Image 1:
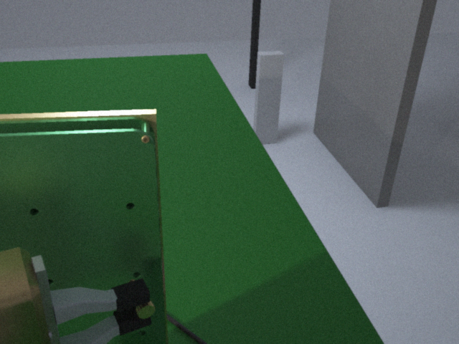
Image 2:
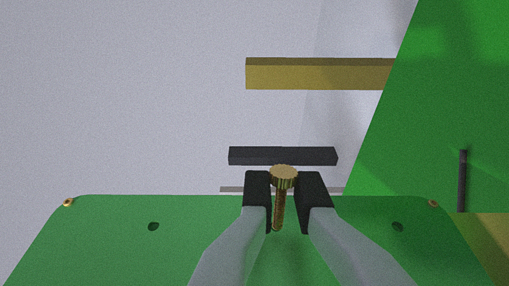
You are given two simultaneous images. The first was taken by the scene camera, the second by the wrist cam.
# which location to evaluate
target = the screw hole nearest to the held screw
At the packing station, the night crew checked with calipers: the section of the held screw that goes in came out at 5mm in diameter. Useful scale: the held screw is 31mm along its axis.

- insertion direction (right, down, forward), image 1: [-0.15, -0.51, 0.85]
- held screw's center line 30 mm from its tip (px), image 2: (283, 172)
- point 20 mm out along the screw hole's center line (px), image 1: (136, 295)
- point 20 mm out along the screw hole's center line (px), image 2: (278, 205)

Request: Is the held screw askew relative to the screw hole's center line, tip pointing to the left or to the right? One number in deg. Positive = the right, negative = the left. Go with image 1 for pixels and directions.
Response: -20

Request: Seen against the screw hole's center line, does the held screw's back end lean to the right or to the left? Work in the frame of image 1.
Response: right
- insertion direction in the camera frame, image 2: [0.00, 0.72, 0.70]
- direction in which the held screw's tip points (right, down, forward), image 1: [-0.47, -0.50, 0.73]
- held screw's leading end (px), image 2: (277, 226)
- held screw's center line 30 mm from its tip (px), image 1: (146, 311)
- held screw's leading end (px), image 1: (131, 281)

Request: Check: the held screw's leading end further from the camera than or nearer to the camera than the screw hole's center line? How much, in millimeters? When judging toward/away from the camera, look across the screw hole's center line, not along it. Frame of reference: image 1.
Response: further, 0.4 mm
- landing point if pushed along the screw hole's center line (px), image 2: (276, 232)
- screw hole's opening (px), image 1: (136, 275)
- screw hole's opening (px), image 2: (275, 226)
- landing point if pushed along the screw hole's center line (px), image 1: (132, 275)
